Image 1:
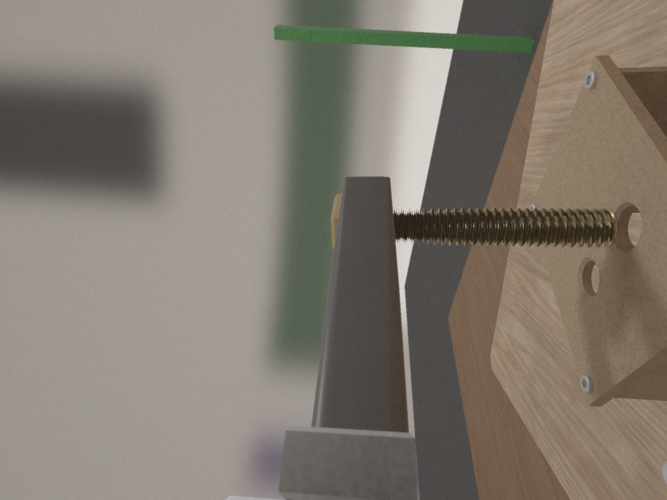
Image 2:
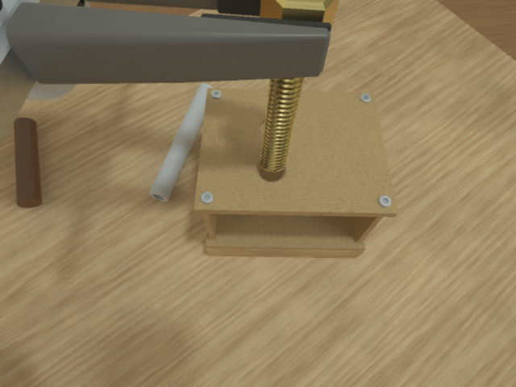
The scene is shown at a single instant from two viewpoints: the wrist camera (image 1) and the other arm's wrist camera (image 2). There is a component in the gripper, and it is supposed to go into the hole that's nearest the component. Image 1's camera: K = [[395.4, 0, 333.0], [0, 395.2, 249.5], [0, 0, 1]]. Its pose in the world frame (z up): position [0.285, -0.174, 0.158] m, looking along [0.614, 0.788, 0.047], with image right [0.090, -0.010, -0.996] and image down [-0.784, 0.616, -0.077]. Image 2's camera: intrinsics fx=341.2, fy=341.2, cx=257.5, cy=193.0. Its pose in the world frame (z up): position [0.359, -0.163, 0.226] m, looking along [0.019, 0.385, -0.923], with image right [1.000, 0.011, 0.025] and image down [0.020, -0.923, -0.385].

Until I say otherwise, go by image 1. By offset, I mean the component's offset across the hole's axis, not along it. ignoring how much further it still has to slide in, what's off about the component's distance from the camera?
it's too far
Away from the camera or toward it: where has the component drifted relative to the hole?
Away from it
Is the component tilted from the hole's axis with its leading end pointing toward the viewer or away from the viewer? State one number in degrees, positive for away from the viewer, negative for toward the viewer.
-3
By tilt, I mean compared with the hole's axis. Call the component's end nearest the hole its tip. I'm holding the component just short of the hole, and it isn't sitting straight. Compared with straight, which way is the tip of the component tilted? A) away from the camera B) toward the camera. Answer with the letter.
B
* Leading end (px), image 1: [608, 228]
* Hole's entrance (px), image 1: [625, 227]
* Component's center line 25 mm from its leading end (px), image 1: [518, 227]
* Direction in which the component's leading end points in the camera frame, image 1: [0.98, 0.02, -0.17]
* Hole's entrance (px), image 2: [271, 169]
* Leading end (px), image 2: [272, 162]
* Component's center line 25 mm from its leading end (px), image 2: [278, 127]
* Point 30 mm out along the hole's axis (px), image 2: [275, 129]
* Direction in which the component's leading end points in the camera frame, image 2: [-0.06, 0.50, 0.86]
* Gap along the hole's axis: 4 mm
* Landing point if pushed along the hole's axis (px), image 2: [272, 167]
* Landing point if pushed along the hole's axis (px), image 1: [622, 228]
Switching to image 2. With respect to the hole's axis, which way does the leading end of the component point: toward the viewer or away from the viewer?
Toward
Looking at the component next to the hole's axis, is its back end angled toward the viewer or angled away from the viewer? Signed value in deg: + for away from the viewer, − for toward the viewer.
2
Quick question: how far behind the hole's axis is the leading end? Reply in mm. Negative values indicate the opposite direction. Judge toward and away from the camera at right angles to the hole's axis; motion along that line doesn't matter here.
1
